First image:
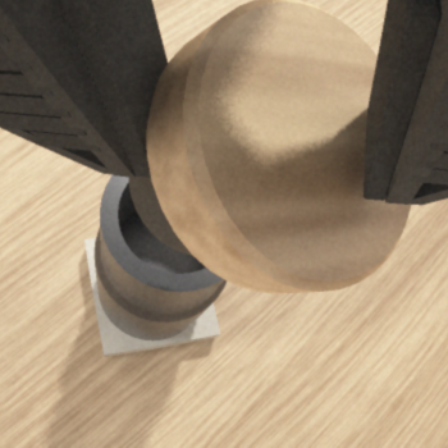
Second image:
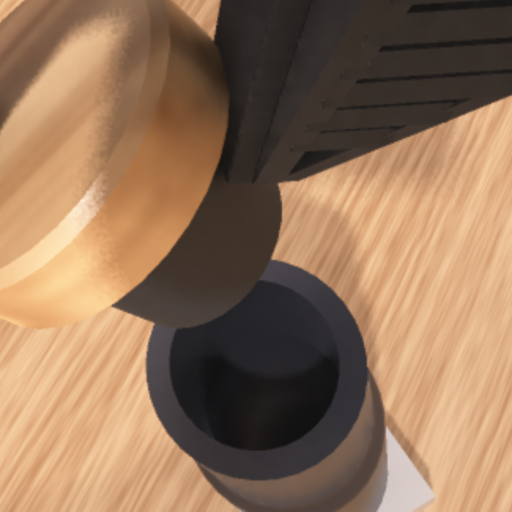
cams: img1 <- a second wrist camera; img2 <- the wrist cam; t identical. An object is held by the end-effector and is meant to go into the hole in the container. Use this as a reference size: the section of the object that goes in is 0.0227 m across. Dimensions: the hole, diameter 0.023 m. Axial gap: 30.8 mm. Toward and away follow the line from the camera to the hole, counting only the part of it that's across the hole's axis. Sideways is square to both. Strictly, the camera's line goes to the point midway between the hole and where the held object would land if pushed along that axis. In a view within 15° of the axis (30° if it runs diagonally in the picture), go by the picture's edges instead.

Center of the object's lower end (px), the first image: [198, 179]
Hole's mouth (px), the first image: [177, 214]
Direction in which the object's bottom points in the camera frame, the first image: [-0.61, 0.23, 0.76]
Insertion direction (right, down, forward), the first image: [-0.27, 0.43, 0.86]
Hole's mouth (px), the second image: [251, 359]
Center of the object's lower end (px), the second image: [194, 230]
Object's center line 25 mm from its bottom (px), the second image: [20, 117]
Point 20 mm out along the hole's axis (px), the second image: [222, 309]
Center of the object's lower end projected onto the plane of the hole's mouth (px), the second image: [243, 324]
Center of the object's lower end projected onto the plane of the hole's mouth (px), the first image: [173, 239]

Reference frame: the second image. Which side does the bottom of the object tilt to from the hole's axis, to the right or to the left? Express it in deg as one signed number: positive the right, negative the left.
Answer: 20

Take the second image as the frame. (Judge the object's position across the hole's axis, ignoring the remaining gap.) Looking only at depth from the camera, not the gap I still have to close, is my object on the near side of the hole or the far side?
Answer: It's on the far side.

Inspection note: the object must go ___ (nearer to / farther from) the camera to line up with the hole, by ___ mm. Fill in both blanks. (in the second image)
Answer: Nearer to, 4.8 mm

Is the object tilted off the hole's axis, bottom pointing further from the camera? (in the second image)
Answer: No

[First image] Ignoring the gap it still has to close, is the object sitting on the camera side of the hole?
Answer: Yes

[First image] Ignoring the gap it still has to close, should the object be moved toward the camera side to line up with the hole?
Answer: No

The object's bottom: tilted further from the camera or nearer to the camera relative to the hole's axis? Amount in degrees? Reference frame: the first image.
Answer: Further, 1 degree
